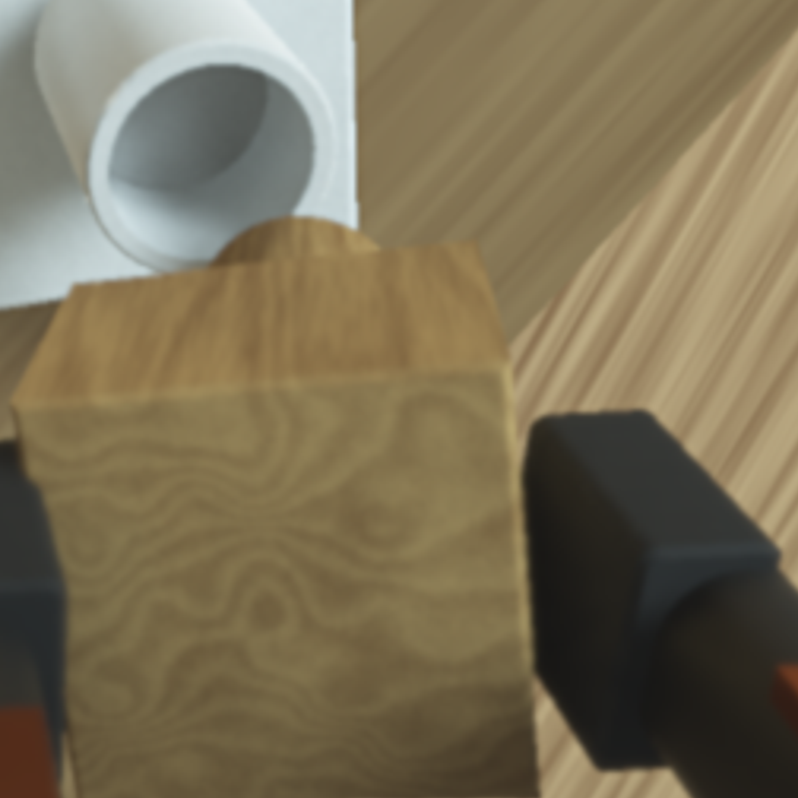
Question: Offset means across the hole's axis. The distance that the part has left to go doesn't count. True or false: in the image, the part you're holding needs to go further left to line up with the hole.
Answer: True
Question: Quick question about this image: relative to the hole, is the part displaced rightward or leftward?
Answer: It's displaced rightward.
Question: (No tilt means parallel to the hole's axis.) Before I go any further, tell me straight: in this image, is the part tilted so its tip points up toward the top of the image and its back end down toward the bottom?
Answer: No
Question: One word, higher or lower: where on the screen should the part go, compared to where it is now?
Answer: higher
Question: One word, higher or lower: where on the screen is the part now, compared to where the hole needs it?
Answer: lower
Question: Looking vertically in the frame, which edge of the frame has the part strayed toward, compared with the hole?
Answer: The bottom edge
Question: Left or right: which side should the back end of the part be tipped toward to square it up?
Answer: Right
